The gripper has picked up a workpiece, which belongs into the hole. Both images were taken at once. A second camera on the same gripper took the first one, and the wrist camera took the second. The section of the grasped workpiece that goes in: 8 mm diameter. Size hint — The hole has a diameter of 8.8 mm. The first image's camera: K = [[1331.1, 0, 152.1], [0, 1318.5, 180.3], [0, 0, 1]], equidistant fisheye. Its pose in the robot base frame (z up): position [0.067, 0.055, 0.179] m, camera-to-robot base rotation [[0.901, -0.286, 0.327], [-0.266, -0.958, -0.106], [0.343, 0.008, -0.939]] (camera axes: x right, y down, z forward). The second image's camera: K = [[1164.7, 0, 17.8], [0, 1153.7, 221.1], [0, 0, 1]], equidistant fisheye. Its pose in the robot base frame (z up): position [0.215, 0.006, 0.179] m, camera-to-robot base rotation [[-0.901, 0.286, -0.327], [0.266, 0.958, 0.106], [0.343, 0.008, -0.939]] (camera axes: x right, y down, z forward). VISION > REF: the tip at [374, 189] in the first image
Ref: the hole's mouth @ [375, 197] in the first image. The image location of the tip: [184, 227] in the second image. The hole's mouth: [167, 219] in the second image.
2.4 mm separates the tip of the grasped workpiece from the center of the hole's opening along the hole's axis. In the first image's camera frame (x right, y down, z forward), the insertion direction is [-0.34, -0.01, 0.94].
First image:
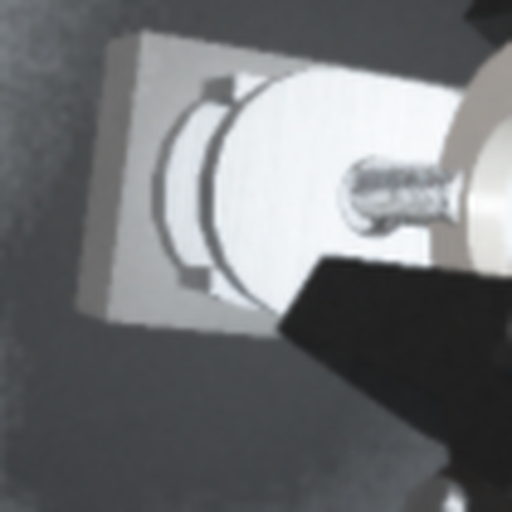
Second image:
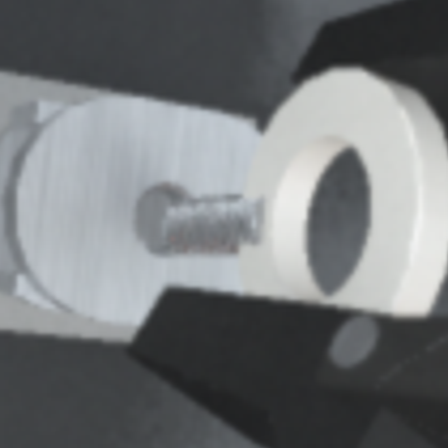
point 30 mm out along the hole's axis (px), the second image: [286, 221]
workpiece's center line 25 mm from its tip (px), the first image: [487, 200]
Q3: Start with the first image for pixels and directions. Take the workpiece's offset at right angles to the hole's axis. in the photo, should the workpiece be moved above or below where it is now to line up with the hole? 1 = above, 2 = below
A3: 2
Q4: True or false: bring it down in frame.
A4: True
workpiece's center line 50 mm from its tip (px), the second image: [428, 216]
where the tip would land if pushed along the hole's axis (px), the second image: [176, 227]
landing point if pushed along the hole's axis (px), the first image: [365, 189]
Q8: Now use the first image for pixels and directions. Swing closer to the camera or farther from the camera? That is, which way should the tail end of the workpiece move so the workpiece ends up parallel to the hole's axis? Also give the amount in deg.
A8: farther, 1 deg
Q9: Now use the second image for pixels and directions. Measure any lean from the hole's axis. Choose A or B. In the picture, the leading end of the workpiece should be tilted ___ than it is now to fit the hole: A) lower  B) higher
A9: B
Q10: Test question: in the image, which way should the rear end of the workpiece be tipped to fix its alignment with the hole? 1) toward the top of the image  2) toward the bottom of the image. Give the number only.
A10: 2
